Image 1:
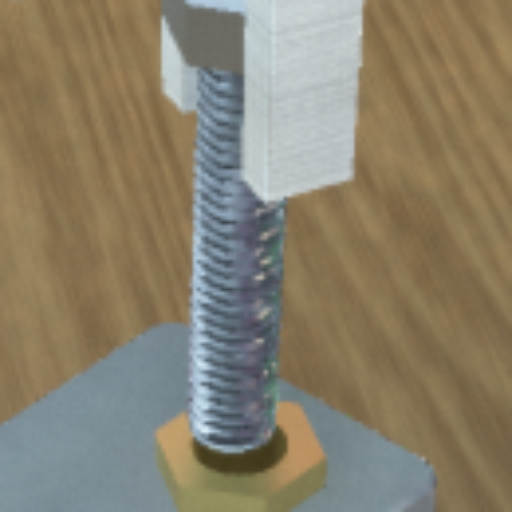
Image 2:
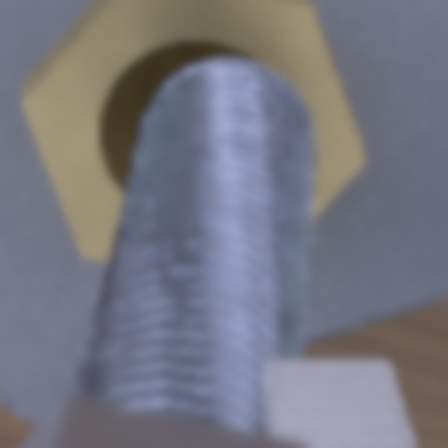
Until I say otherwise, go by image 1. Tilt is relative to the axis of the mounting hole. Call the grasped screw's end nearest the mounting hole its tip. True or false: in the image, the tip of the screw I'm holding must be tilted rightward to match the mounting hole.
True

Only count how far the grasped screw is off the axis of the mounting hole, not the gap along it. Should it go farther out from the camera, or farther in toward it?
Farther in toward the camera, 2.0 mm.

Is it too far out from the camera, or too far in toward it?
Too far out from the camera, 2.0 mm.

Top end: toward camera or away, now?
toward

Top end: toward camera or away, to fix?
away

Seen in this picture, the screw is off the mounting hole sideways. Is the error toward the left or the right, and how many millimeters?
Toward the left, 1.1 mm

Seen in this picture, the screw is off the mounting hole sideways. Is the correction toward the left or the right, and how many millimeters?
Toward the right, 1.1 mm

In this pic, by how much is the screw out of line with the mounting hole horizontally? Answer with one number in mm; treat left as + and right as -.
+1.1 mm
